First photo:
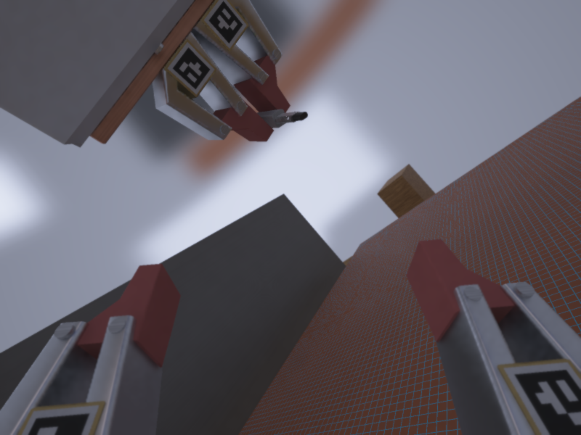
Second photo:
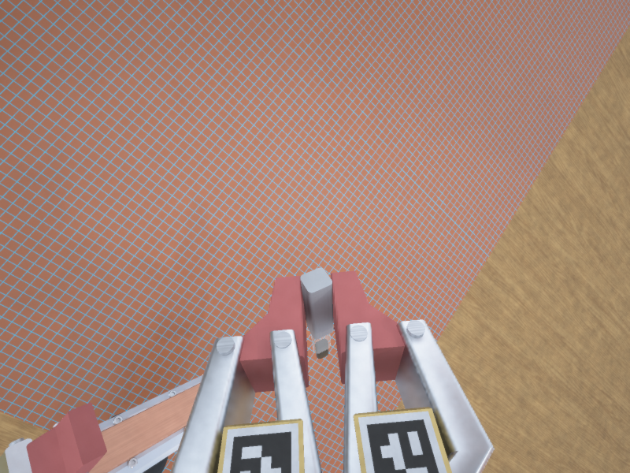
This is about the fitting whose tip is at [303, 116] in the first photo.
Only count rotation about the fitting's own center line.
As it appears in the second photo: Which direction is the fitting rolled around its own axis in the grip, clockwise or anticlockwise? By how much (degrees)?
23 deg anticlockwise

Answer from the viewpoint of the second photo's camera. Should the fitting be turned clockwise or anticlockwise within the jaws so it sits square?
clockwise

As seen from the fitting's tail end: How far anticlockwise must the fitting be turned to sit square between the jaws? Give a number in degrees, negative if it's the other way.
-23

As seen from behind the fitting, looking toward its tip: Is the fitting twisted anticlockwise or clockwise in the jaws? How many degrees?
23 deg anticlockwise
